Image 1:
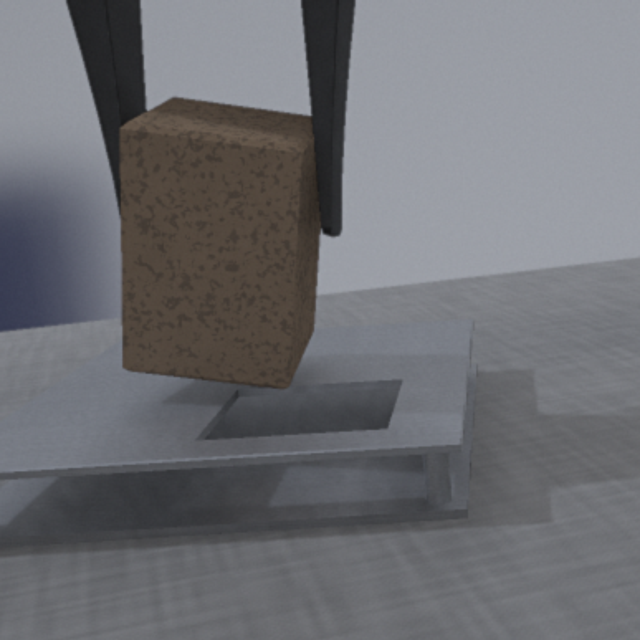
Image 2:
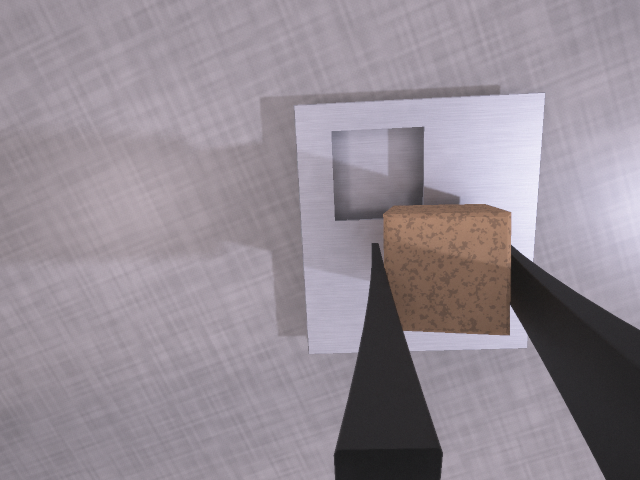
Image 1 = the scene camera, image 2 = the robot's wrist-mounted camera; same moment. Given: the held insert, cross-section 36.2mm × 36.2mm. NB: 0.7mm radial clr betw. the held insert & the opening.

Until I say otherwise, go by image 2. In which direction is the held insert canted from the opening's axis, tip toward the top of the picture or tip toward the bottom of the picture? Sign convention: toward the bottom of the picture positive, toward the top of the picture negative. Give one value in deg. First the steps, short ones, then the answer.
Tip at (438, 247)
50 mm back along its center line: (444, 271)
If it were straight, that would be at (476, 293)
The difference has a component of 19.8 px toward the top of the picture
At about 3.1 px/mm, that's 19.8 / 3.1 = 6.4 mm
Its back end leans asin(6.4 / 50) = 7° that way, so its tip points toward the bottom of the picture
Final answer: 7

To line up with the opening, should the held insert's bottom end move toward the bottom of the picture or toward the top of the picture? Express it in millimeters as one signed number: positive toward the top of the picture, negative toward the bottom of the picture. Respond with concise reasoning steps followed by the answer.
Tip at (438, 247), opening at (378, 175)
Gap along the axis ≈ 6.0 mm
Pushed straight in, it lands at (434, 244)
Its miss has a component of 68.5 px toward the bottom of the picture
Scale that way ≈ 2.32 px/mm
Offset = 68.5 / 2.32 = 29.5 mm
Final answer: 29.5

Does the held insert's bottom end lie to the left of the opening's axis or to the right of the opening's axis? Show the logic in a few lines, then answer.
Tip at (438, 247), opening at (378, 175)
Gap along the axis ≈ 6.0 mm
Pushed straight in, it lands at (434, 244)
Its miss has a component of 59.9 px to the right
Scale that way ≈ 2.37 px/mm
Offset = 59.9 / 2.37 = 25.3 mm
Final answer: Right

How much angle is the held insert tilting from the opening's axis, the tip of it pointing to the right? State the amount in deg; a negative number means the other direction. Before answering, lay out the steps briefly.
Tip at (438, 247)
50 mm back along its center line: (444, 271)
If it were straight, that would be at (476, 293)
The difference has a component of 32.3 px to the left
At about 3.31 px/mm, that's 32.3 / 3.31 = 9.8 mm
Its back end leans asin(9.8 / 50) = 11° that way, so its tip points to the right
Final answer: 11
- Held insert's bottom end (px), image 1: (224, 352)
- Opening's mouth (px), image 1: (307, 407)
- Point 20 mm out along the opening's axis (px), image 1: (296, 314)
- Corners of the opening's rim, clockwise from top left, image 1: (237, 389), (403, 379), (387, 429), (194, 440)
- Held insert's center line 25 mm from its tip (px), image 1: (227, 251)
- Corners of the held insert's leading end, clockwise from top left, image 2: (396, 208), (481, 206), (480, 288), (397, 286)
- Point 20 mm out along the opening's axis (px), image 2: (383, 181)
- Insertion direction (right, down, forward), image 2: [0.03, -0.24, 0.97]
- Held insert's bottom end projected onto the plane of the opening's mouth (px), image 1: (228, 377)
